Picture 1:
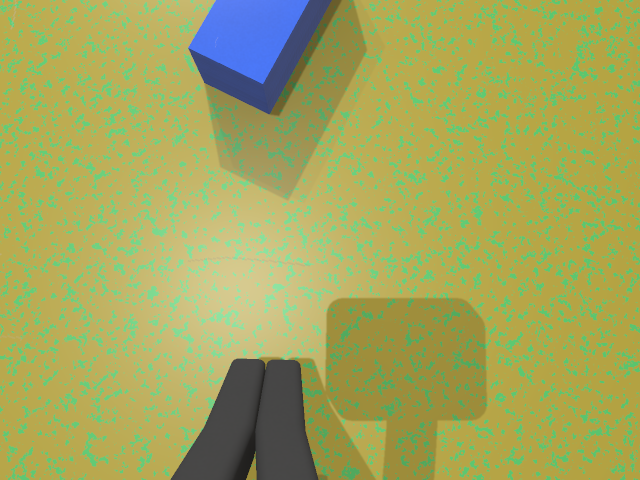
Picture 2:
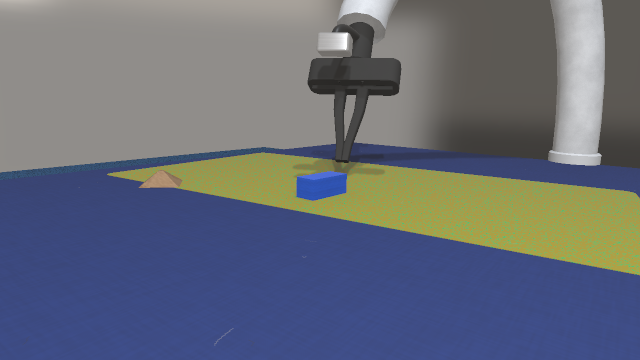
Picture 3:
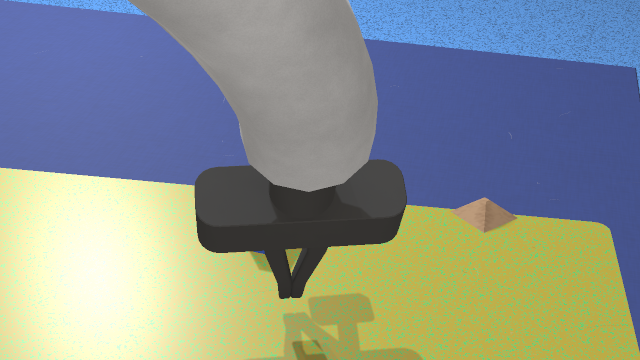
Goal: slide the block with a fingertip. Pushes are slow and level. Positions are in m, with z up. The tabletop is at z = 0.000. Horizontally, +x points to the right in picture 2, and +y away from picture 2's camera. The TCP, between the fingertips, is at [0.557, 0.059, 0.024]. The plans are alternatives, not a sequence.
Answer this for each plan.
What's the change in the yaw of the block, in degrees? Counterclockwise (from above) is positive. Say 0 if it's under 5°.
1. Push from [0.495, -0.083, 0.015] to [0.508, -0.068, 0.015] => 0
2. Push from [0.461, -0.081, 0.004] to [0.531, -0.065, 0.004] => 49
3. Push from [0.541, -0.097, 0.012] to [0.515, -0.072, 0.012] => -36
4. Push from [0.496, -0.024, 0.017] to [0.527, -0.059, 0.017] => 22
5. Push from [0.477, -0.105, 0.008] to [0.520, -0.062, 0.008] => 0
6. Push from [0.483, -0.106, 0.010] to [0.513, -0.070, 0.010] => 0
